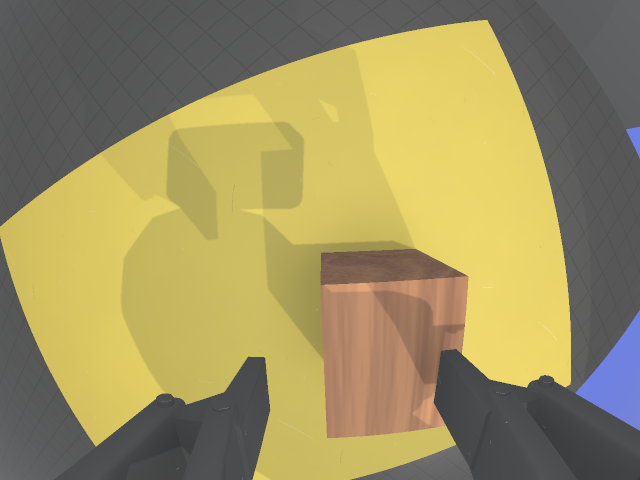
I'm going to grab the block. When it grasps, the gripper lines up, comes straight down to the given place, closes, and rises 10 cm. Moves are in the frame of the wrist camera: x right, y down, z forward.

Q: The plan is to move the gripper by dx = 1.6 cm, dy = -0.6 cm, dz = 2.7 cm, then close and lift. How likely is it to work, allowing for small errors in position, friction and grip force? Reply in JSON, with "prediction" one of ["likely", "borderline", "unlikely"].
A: {"prediction": "likely"}

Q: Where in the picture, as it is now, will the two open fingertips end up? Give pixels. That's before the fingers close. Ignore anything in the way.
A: (316, 345) and (451, 338)

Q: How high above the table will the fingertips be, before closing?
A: 4.5 cm
